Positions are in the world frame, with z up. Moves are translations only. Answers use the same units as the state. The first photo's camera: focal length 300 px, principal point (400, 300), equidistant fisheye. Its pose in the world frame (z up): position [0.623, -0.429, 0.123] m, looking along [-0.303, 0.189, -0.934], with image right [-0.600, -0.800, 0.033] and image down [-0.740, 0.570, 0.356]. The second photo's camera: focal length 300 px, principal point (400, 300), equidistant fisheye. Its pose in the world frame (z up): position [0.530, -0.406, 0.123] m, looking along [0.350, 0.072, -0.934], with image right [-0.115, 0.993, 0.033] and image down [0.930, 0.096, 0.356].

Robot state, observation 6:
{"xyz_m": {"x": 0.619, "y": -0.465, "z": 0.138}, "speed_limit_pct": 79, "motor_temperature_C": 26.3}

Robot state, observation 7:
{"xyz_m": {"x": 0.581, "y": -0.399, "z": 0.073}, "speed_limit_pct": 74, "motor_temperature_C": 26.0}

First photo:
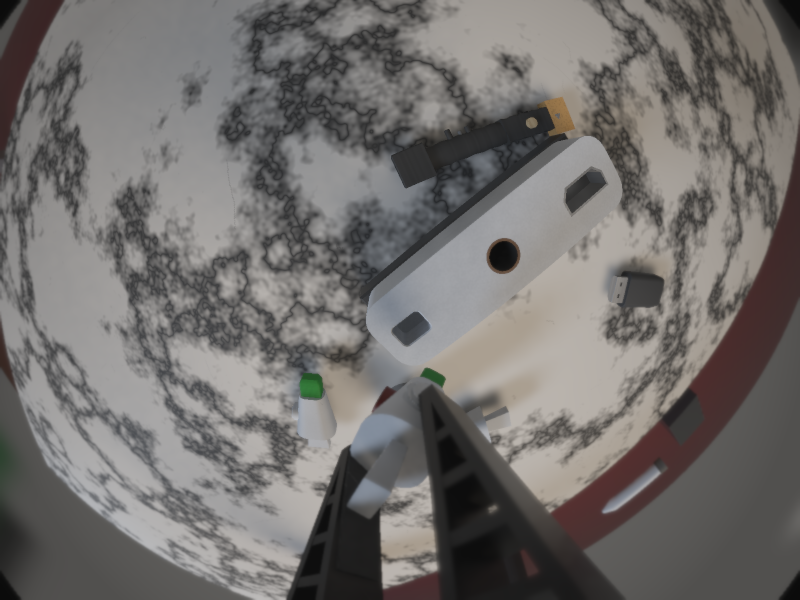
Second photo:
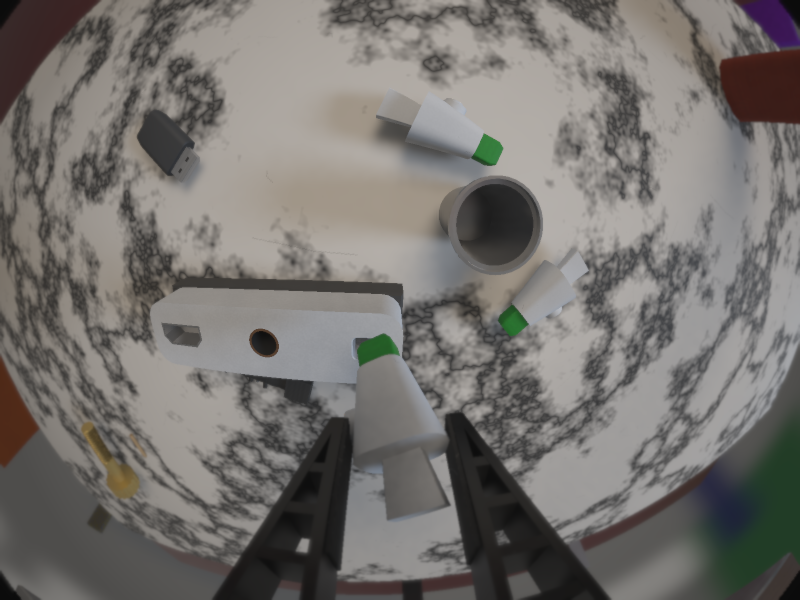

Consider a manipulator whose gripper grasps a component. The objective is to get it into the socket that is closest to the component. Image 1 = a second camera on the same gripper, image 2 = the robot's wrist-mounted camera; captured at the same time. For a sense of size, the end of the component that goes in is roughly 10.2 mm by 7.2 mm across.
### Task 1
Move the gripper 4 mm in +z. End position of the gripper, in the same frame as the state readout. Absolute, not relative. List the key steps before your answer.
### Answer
Now at {"x": 0.581, "y": -0.399, "z": 0.073}
Move by {"x": 0.000, "y": 0.000, "z": 0.004}
x: 0.581 + 0.000 = 0.581
y: -0.399 + 0.000 = -0.399
z: 0.073 + 0.004 = 0.077
Answer: {"x": 0.581, "y": -0.399, "z": 0.077}
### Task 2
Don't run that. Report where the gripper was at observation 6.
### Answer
{"x": 0.619, "y": -0.465, "z": 0.138}
